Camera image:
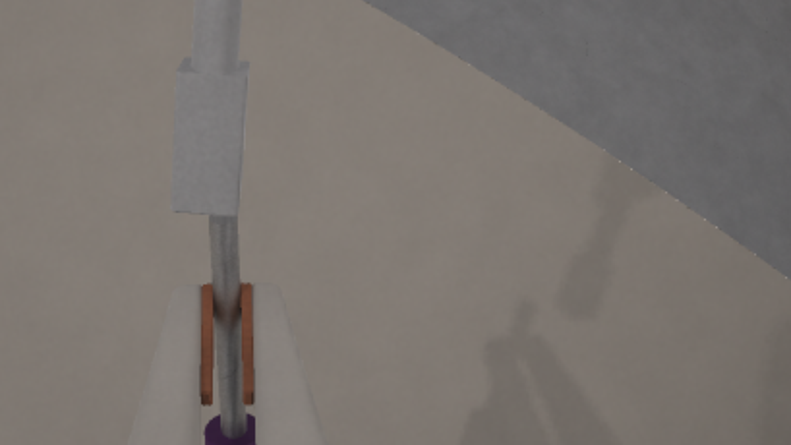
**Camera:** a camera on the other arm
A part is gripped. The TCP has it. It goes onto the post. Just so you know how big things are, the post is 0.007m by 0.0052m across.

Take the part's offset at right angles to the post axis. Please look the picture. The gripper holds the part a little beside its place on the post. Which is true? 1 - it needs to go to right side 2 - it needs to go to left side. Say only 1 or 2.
1
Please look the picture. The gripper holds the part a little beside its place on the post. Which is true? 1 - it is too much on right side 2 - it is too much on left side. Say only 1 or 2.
2
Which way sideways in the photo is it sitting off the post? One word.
left
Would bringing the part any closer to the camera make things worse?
Yes
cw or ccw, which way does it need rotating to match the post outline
ccw
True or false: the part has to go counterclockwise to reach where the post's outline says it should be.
True.
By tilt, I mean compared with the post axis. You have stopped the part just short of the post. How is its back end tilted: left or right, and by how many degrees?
Right, 6°
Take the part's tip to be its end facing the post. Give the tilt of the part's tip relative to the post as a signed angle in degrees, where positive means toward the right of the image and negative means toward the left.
-6°
